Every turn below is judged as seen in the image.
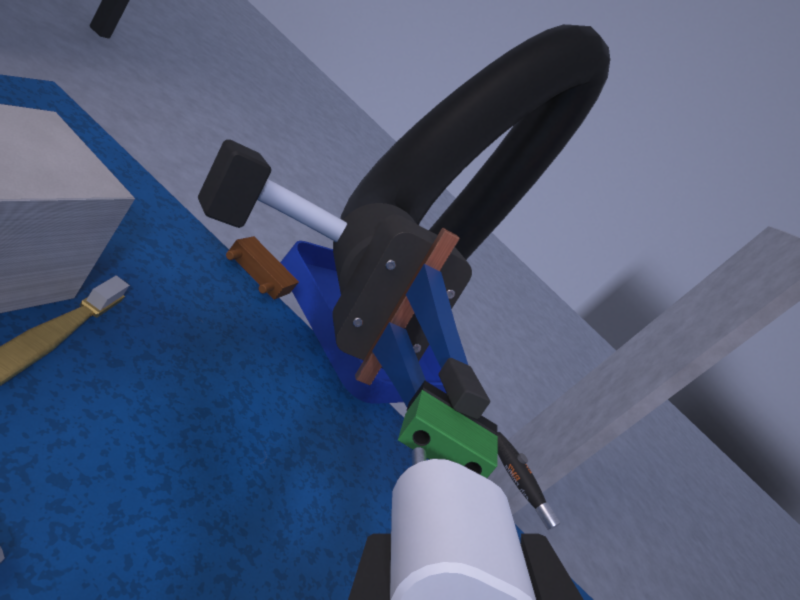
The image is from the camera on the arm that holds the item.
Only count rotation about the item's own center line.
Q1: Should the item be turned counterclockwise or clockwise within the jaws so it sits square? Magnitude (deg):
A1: 31° counterclockwise
